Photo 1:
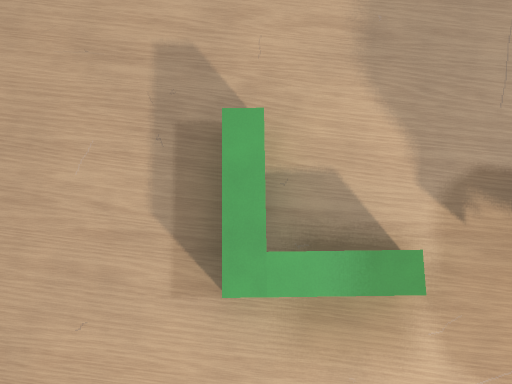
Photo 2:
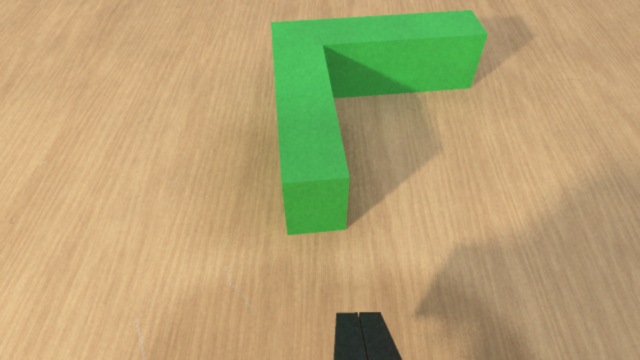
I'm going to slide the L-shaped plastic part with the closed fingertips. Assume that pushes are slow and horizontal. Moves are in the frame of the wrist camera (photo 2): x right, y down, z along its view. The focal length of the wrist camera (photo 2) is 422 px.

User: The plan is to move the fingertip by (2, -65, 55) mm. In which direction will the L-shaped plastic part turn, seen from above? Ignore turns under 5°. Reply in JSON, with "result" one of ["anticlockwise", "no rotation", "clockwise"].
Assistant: {"result": "no rotation"}

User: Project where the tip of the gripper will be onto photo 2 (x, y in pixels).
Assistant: (351, 119)

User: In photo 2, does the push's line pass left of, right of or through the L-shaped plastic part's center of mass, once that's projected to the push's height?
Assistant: Through it

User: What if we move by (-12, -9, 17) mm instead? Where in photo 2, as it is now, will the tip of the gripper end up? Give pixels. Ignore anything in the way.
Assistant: (312, 290)
